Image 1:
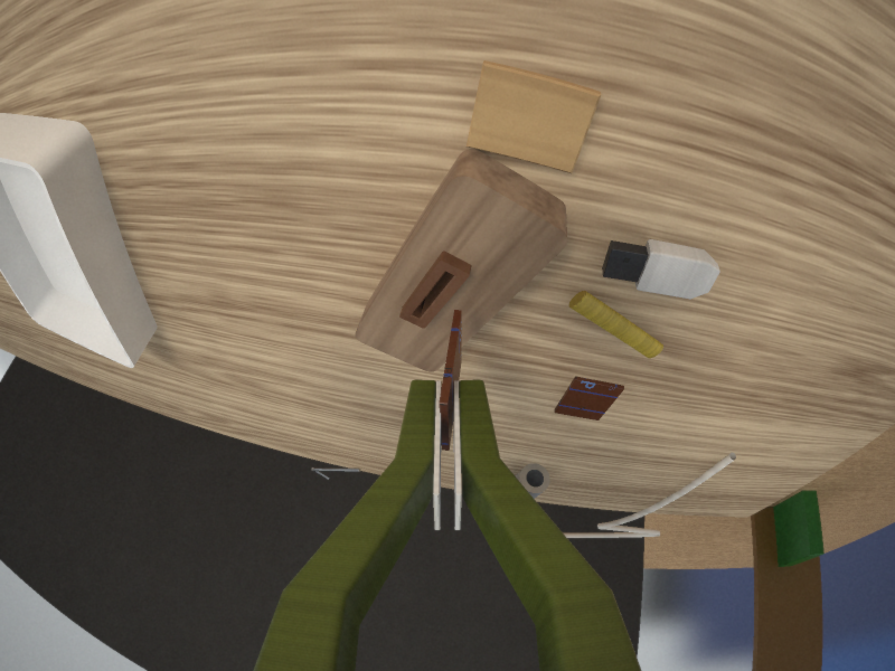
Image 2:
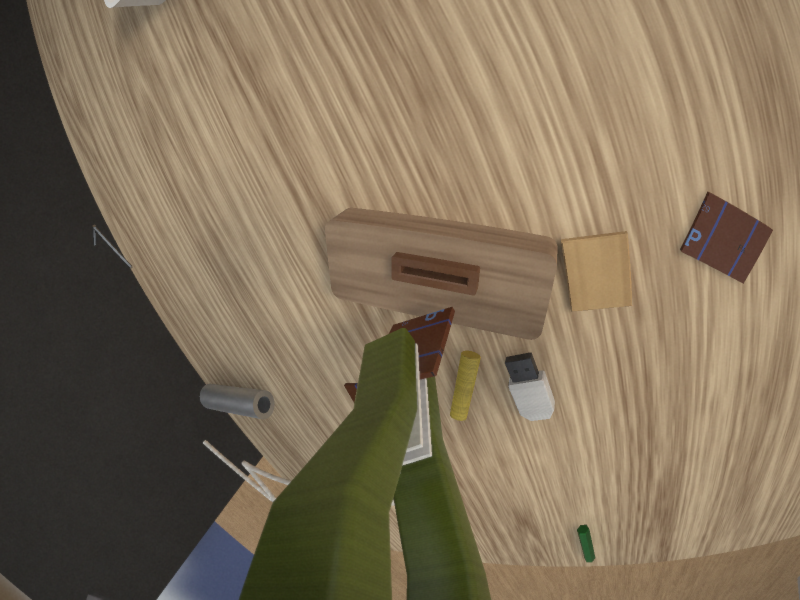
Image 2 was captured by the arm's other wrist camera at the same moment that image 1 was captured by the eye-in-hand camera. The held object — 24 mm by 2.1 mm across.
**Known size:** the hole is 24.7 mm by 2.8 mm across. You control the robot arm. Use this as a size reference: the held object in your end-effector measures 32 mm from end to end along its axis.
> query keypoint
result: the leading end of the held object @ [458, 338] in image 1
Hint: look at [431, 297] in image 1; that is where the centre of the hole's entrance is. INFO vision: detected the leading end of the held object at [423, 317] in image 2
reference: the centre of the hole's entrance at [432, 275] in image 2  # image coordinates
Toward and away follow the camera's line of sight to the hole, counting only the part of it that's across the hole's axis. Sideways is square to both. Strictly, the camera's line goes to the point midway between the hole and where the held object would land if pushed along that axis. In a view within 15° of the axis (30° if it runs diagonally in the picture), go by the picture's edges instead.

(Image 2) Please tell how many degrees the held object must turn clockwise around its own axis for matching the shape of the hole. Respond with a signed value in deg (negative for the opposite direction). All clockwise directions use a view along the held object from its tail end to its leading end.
29

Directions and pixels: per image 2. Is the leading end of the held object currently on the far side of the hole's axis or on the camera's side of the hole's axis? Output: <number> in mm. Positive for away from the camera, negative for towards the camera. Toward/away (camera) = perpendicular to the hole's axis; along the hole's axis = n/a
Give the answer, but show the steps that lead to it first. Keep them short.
Image 2: leading end at [423, 317], hole at [432, 275]
Image 1: leading end at [458, 338], hole at [431, 297]
Let g be the gap along the axis, d the offset away from image 2's camera, and s the offset to the right in image 2
s ≈ 4.7 mm
In image 2 it looks 14.2 mm out along the axis: 0.55 g + 0.83 d - 0.03 s = 14.2
In image 1 it looks 11.0 mm across the axis (right is positive): 0.77 d + 0.64 s = 11.0
Solving: g = 10.4 mm, d = 10.4 mm
So: 10.4
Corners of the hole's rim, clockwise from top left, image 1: [445, 272], [454, 276], [419, 319], [412, 316]
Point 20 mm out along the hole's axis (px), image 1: [417, 348]
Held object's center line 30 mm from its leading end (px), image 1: [445, 422]
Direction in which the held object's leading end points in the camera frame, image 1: [0.12, -0.73, 0.67]
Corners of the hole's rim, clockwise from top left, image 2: [400, 266], [467, 278], [466, 285], [400, 273]
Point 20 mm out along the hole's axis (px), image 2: [414, 305]
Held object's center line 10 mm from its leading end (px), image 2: [416, 335]
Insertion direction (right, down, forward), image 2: [0.36, -0.51, 0.78]
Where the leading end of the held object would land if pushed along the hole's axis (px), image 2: [431, 302]
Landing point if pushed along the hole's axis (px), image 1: [463, 312]

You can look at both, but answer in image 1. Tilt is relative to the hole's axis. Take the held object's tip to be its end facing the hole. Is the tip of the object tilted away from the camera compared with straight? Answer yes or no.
yes

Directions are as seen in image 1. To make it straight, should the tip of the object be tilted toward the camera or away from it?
The tip should be tilted 5° toward the camera.

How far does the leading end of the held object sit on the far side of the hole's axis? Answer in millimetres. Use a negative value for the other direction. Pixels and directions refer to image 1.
3.6

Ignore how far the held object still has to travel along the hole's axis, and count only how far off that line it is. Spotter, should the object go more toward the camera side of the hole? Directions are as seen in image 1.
Yes
